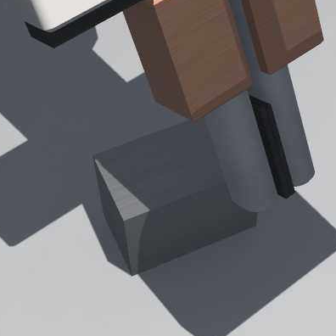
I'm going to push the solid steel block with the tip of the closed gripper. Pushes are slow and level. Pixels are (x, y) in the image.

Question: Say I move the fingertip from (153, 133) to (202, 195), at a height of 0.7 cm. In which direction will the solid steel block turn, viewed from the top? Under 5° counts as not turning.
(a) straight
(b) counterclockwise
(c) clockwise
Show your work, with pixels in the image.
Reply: In the image, it goes mostly down.
The center of mass is at (178, 192). Projected to the push's height, it's at (179, 211).
The push's line passes right of the center of mass.
Pushing down, right of the center of mass, turns it clockwise.
Answer: c
